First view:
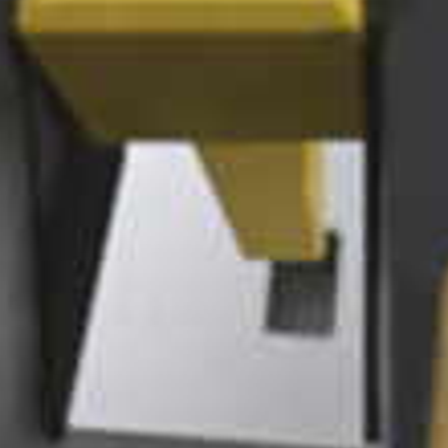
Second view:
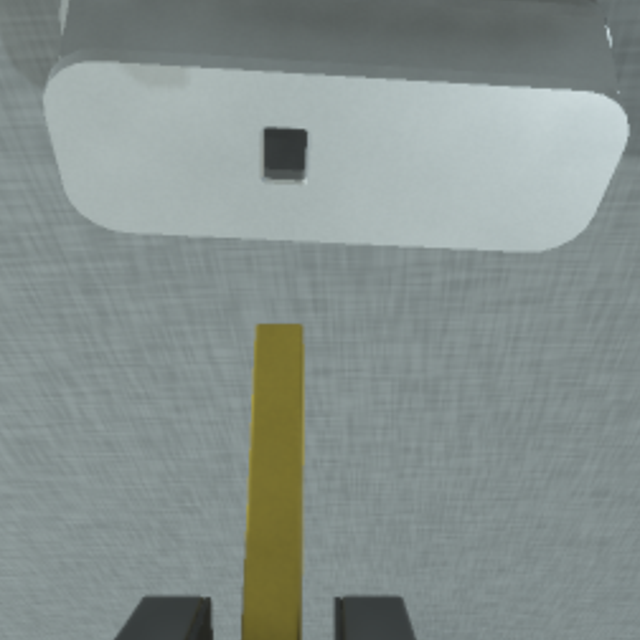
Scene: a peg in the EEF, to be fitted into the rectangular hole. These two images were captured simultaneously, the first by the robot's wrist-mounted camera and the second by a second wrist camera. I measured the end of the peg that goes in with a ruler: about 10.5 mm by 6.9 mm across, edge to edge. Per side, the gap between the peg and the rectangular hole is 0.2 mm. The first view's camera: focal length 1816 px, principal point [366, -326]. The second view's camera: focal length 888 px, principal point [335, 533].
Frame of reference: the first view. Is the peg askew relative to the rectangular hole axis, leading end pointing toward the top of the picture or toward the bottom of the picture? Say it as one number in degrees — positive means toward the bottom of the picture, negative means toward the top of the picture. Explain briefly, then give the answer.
Leading end at [283, 198]
50 mm back along its center line: [243, 51]
If it were straight, that would be at [245, 4]
The difference has a component of 46.4 px toward the bottom of the picture
At about 15.82 px/mm, that's 46.4 / 15.82 = 2.9 mm
Its back end leans asin(2.9 / 50) = 3° that way, so its leading end points toward the top of the picture
So: -3

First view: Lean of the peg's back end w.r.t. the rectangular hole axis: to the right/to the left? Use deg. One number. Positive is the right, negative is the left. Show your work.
Leading end at [283, 198]
50 mm back along its center line: [243, 51]
If it were straight, that would be at [245, 4]
The difference has a component of 0.1 px to the left
At about 16.34 px/mm, that's 0.1 / 16.34 = 0.0 mm
Its back end leans asin(0.0 / 50) = 0° that way
So: 0
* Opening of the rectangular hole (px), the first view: [302, 279]
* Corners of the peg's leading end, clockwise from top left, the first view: [252, 144], [316, 144], [315, 253], [249, 253]
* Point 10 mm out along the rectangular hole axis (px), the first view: [298, 259]
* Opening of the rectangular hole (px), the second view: [285, 157]
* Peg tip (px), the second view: [281, 344]
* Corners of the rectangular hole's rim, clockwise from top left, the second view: [263, 129], [308, 131], [305, 183], [263, 180]
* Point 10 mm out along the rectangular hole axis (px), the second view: [284, 201]
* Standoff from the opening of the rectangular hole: 39.3 mm
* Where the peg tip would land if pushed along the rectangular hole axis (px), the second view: [285, 152]
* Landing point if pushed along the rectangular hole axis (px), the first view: [301, 288]

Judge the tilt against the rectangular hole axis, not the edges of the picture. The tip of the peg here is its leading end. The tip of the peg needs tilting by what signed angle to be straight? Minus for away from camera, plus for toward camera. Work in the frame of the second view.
+3°

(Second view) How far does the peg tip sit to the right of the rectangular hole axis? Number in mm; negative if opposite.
0.0
